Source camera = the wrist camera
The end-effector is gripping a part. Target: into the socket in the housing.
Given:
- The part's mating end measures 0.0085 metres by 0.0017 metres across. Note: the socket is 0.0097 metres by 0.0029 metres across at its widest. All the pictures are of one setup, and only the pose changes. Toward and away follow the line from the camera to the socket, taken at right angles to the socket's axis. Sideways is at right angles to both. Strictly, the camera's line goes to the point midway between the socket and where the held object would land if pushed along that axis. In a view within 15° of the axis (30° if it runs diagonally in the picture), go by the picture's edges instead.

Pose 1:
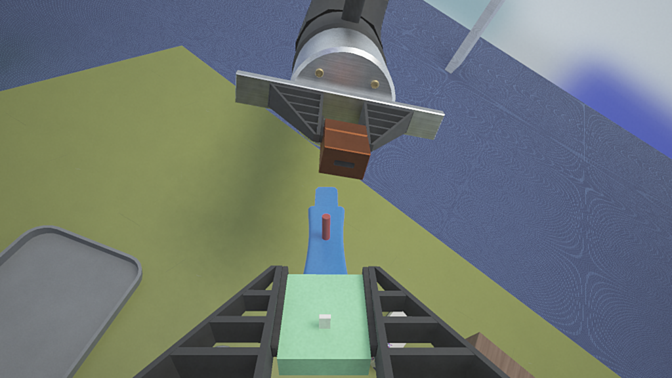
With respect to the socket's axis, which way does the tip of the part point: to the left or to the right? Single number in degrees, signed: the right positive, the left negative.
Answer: 0

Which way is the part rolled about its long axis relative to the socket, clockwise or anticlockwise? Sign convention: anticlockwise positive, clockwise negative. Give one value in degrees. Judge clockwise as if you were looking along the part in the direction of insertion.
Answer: 10

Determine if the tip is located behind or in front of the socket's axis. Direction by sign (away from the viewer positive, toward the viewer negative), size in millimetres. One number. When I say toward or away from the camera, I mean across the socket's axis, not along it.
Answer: -5
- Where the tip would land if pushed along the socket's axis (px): (327, 155)
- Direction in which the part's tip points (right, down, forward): [-0.02, -0.57, 0.82]

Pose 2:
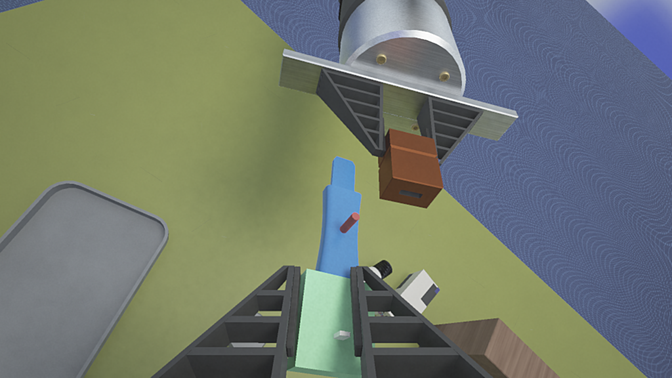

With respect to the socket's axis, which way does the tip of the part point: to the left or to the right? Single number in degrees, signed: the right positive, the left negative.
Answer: 1

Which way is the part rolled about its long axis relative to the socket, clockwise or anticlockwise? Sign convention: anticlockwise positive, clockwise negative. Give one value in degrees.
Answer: -9

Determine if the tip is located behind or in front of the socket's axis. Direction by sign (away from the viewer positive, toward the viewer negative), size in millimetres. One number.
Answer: -22
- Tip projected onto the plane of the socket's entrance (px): (344, 159)
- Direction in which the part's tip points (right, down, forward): [0.06, -0.79, 0.61]

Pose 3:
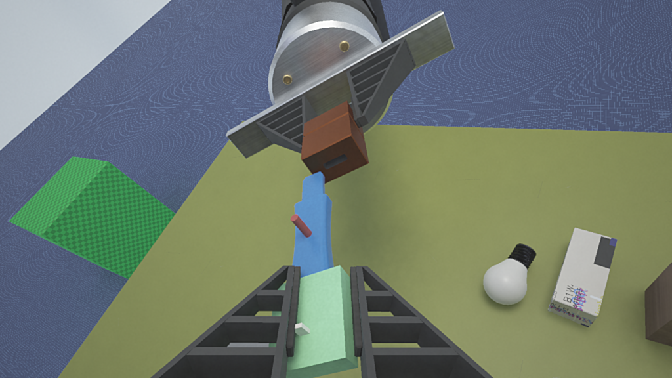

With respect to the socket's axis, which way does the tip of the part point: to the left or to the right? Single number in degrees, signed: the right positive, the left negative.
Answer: -1

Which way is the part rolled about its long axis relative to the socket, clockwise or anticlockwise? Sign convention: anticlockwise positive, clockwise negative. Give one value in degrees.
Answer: -3

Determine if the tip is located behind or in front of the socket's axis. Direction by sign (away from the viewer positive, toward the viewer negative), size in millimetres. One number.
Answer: 5
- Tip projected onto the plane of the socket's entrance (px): (313, 173)
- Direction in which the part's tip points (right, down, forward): [-0.04, -0.68, 0.74]

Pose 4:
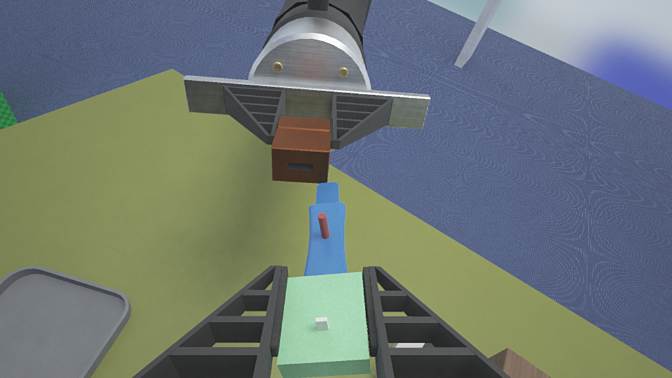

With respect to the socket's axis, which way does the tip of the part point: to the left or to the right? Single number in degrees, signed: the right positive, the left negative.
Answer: 0

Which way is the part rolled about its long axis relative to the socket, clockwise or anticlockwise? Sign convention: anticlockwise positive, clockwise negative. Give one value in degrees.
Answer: 11

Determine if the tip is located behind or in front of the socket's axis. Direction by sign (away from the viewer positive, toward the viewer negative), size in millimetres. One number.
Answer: 7
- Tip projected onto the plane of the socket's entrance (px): (327, 183)
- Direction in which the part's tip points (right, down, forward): [-0.01, -0.61, 0.79]

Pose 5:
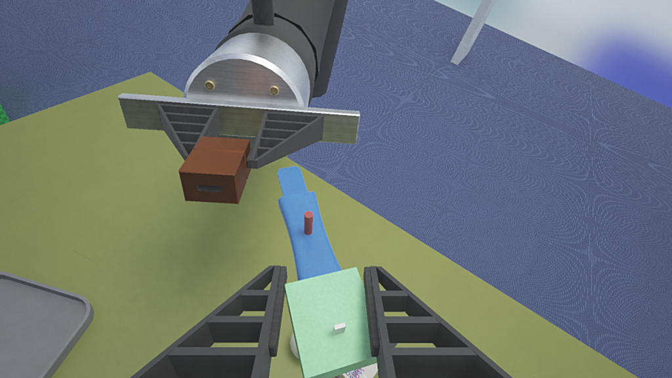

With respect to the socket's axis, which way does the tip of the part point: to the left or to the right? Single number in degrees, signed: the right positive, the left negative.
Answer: -20

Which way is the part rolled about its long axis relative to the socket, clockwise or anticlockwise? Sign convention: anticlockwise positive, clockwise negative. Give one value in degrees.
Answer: 2

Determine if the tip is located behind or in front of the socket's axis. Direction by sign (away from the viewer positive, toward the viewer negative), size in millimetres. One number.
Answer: -24
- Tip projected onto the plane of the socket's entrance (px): (288, 163)
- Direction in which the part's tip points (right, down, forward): [-0.29, -0.72, 0.63]

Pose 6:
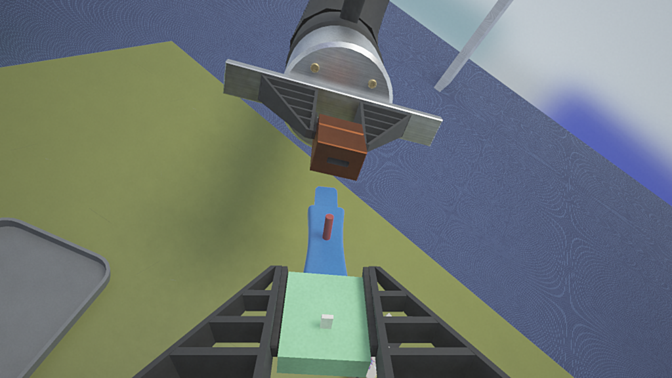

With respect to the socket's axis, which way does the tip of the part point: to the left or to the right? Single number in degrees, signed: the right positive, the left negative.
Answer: 0

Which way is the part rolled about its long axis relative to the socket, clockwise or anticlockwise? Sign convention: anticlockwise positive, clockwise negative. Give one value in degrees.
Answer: 8

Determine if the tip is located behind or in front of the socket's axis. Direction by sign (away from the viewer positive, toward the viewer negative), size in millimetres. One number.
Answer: 3
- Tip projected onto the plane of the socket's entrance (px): (326, 168)
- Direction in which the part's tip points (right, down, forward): [-0.02, -0.57, 0.82]

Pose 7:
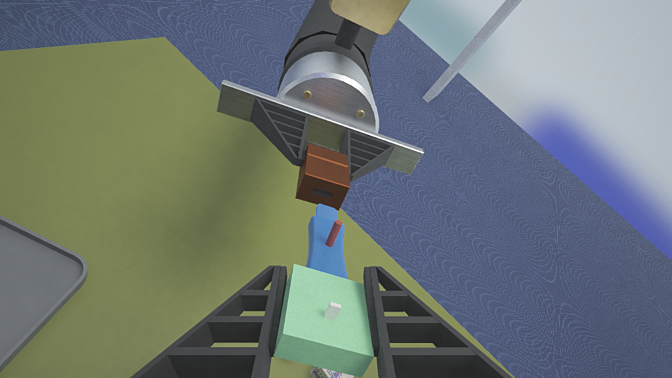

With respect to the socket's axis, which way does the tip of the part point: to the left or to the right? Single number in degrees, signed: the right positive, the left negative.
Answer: 0

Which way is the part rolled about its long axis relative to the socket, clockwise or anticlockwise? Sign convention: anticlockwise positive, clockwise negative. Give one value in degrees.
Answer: 0

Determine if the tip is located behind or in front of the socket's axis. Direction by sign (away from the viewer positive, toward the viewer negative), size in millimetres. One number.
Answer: -5
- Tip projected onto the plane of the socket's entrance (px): (326, 183)
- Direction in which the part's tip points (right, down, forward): [-0.02, -0.41, 0.91]

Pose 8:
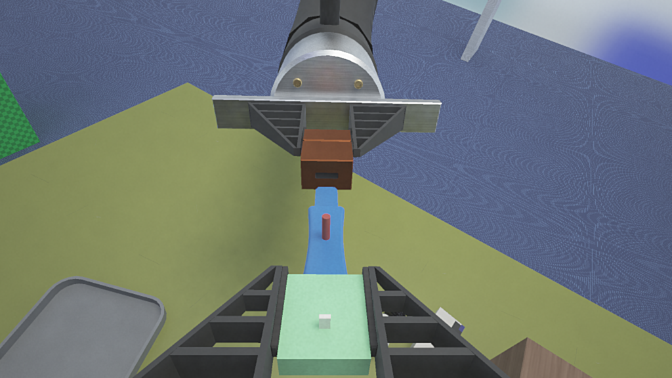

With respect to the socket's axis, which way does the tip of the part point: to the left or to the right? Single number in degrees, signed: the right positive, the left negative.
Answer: 0

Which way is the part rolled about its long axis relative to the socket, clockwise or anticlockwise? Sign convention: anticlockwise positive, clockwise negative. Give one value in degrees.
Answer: 0

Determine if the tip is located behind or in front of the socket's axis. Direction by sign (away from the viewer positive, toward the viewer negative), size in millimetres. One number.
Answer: 0
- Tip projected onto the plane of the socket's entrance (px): (326, 175)
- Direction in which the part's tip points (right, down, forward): [-0.02, -0.57, 0.82]
